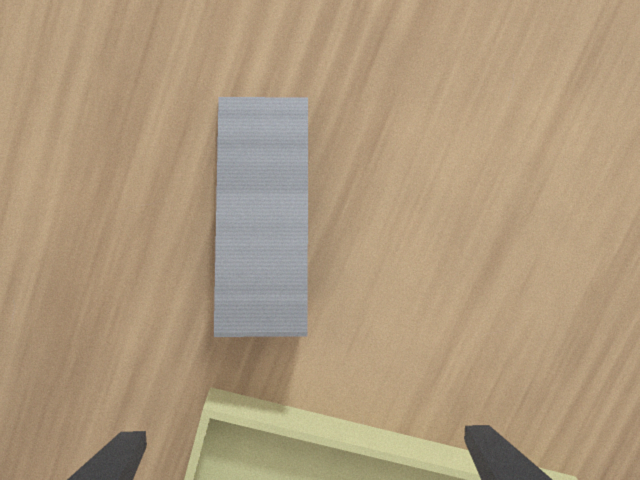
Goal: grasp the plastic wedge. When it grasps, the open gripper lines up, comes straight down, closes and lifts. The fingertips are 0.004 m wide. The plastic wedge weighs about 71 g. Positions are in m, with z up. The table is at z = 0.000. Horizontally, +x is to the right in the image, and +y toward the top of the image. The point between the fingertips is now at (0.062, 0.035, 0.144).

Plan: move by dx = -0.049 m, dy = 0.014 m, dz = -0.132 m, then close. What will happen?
A finger hits the plastic wedge on the way in.
